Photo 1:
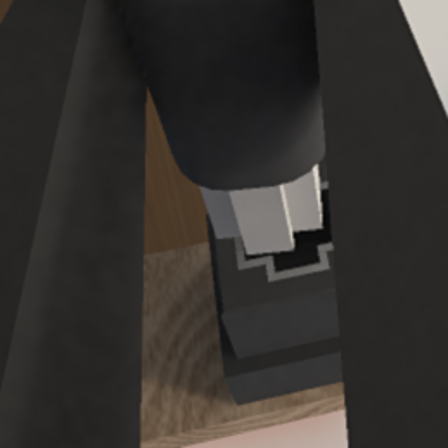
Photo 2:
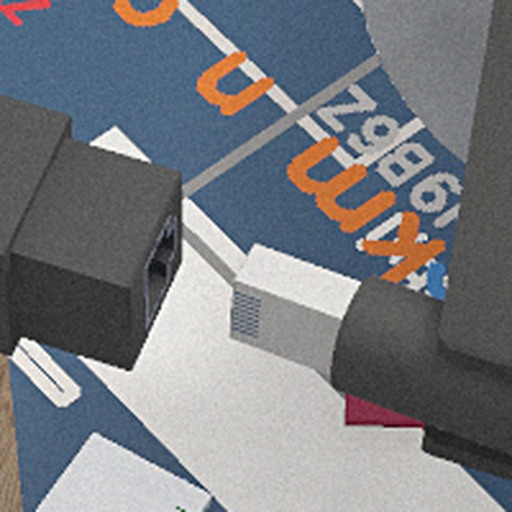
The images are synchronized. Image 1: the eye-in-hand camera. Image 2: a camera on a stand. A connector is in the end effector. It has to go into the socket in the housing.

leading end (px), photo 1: (269, 207)
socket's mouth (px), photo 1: (290, 223)
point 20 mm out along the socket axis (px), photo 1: (274, 143)
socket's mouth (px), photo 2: (157, 273)
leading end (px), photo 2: (240, 290)
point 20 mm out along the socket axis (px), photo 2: (305, 319)
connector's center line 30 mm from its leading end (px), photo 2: (459, 371)
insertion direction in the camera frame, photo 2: [-0.93, -0.31, 0.22]
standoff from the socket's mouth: 0.0104 m
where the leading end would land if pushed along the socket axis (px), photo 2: (164, 267)
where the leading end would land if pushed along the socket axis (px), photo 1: (277, 245)
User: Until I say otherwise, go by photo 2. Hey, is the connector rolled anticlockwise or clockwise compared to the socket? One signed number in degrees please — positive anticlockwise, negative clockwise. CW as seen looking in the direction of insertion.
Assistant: -7
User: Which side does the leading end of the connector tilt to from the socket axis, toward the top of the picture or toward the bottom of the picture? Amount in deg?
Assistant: up, 3°
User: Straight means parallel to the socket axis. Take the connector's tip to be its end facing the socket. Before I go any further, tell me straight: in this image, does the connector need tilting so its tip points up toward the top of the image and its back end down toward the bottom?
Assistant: No
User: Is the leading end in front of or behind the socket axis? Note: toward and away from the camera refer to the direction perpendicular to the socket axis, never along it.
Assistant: behind
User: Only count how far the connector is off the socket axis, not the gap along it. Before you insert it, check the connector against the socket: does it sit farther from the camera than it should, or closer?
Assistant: Farther
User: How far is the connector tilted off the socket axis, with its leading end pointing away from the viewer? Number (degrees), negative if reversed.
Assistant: 1
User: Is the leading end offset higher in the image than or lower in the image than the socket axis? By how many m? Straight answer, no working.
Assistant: higher, 0.0010 m
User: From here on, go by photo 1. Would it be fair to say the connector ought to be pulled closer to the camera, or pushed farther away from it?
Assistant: pushed
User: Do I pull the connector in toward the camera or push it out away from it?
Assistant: Push it out away from the camera, 2.4 mm.
